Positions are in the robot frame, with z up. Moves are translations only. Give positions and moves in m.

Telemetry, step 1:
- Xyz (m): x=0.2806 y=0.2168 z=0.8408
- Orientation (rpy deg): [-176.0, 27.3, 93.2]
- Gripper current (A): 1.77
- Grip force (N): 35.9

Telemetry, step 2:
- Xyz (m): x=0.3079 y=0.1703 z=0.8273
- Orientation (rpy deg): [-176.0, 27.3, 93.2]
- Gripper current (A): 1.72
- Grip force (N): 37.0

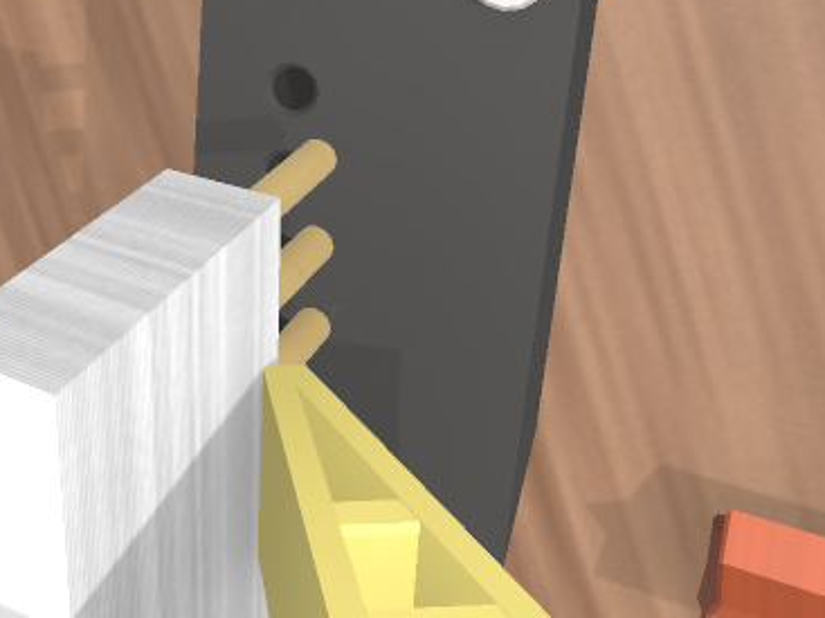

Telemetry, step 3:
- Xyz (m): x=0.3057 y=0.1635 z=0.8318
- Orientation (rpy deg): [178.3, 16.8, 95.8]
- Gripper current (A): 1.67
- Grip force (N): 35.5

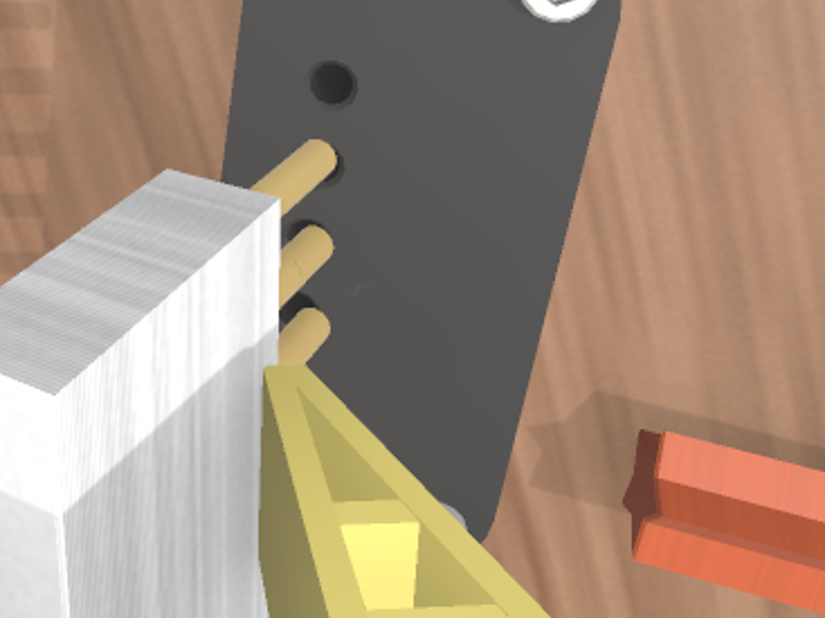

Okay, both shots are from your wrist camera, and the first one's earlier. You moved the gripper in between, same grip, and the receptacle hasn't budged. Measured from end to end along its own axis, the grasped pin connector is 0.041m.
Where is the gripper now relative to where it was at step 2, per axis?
x=-0.0022 y=-0.0068 z=0.0045
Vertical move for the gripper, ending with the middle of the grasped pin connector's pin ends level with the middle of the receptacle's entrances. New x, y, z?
x=0.3057 y=0.1635 z=0.8207
